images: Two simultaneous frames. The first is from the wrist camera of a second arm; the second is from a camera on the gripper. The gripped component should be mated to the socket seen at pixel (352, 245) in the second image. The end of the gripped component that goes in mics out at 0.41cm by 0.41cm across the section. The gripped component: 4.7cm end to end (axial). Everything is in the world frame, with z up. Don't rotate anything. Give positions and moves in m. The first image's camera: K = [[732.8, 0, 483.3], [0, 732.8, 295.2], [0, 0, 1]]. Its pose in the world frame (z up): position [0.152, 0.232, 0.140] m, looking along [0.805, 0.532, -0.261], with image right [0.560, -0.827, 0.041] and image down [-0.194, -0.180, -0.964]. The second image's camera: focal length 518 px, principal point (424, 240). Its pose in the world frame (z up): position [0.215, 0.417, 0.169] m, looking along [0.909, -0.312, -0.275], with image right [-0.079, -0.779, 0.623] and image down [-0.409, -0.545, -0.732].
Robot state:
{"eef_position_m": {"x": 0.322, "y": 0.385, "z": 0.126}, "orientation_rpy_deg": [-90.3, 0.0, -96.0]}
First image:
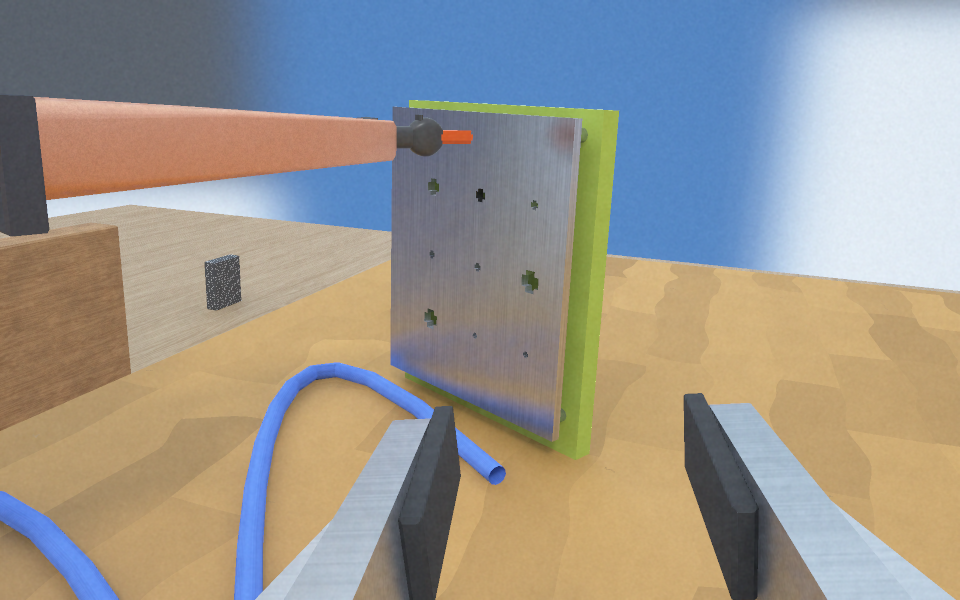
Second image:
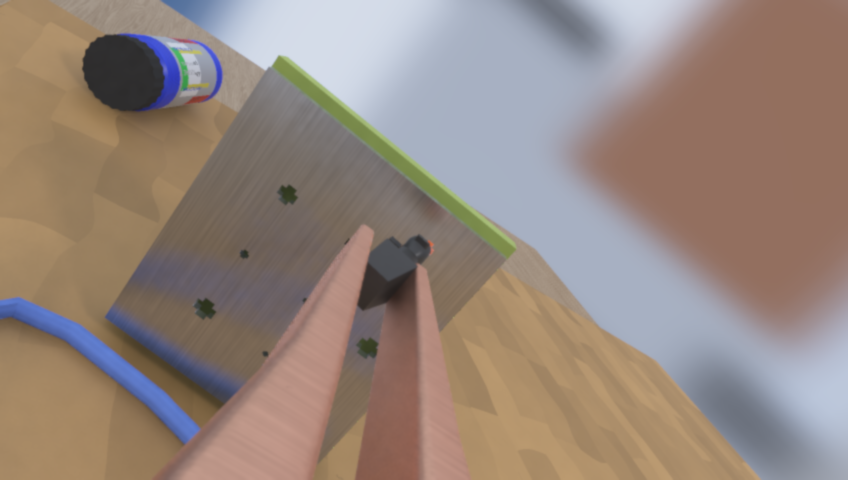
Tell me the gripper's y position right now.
0.385
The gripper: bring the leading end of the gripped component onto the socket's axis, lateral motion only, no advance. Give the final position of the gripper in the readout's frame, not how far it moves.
{"x": 0.326, "y": 0.401, "z": 0.104}
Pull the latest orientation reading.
[-90.3, 0.0, -96.0]
